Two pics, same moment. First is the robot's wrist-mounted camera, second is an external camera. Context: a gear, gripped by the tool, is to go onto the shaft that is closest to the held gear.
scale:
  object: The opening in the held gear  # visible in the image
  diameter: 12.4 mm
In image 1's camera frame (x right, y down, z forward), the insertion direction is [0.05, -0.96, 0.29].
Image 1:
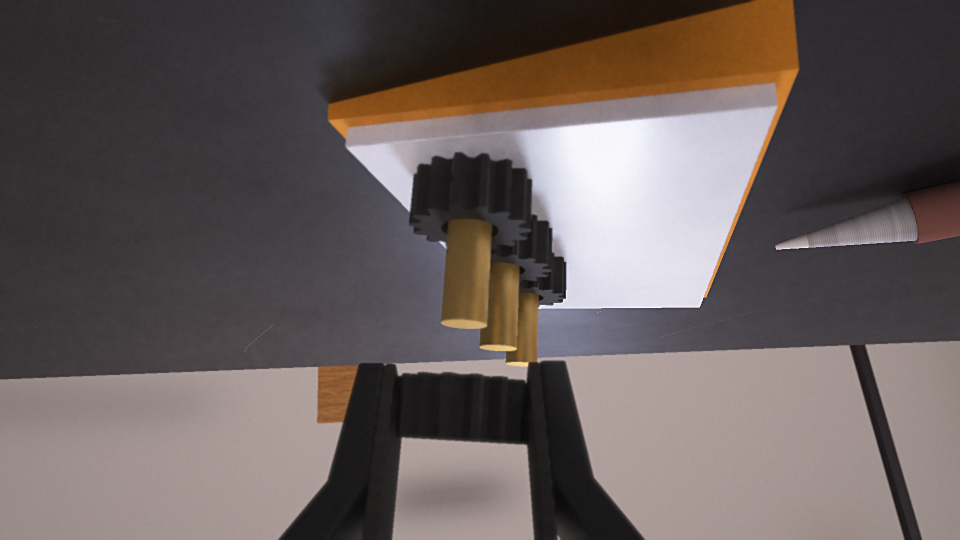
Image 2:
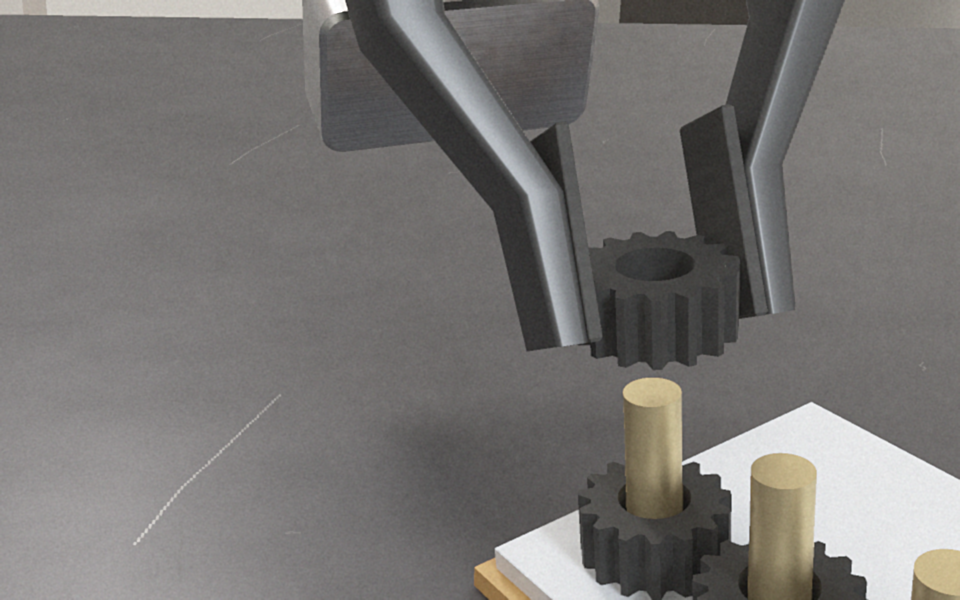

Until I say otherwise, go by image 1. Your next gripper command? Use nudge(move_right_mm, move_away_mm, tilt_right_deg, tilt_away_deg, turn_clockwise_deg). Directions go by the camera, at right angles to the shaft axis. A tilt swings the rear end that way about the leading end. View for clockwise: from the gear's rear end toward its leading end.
nudge(-0.9, 0.0, 0, 0, 0)
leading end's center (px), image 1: (464,380)
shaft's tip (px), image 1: (463,324)
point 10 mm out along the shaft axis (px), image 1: (460,374)
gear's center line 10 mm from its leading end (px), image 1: (461,432)
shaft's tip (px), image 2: (652,392)
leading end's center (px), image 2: (655,330)
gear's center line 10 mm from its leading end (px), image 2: (654,272)
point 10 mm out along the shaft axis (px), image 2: (651,337)
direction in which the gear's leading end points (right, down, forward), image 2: [0.08, 0.90, 0.44]
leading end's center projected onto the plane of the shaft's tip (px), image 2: (657,390)
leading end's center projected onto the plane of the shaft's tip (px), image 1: (468,324)
